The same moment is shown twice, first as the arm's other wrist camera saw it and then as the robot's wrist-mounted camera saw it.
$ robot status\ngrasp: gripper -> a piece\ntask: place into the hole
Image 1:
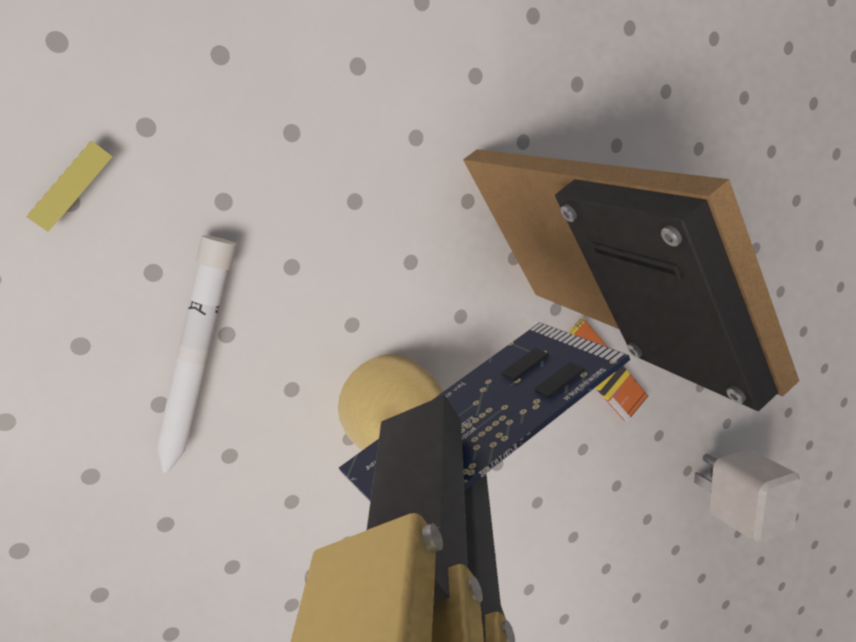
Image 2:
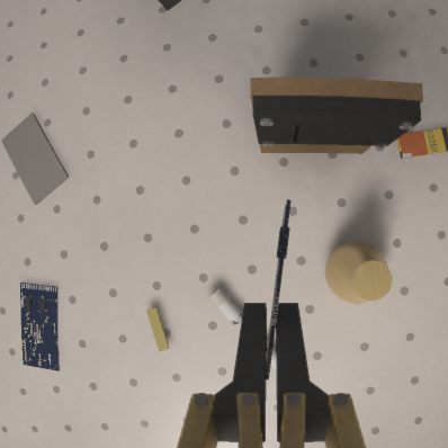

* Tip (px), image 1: (582,339)
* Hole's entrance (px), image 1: (631,260)
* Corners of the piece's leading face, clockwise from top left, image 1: (539,321), (629,354), (631,359), (541,326)
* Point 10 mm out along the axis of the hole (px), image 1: (607,280)
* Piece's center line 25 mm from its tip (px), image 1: (510,393)
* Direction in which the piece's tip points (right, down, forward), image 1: [0.78, -0.53, 0.32]
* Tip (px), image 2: (287,205)
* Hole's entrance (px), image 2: (296,134)
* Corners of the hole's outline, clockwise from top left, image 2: (295,125), (300,125), (296,142), (292,142)
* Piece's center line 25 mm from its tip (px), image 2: (279,265)
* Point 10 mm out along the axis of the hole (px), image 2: (296,155)
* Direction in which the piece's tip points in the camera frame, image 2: [0.12, -0.99, 0.04]
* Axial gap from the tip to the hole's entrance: 35 mm
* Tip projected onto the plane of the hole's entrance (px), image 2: (286,124)
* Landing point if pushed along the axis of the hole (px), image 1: (674,260)
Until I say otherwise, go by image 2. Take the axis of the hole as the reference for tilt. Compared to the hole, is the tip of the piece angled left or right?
Right.
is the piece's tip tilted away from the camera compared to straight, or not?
yes
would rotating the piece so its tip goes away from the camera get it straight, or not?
no
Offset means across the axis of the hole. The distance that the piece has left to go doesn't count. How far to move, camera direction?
20 mm away from the camera.
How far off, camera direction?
20 mm too close to the camera.
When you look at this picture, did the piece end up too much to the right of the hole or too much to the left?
left
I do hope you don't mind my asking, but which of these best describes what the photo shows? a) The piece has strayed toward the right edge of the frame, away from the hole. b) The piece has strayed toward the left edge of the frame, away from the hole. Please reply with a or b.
b
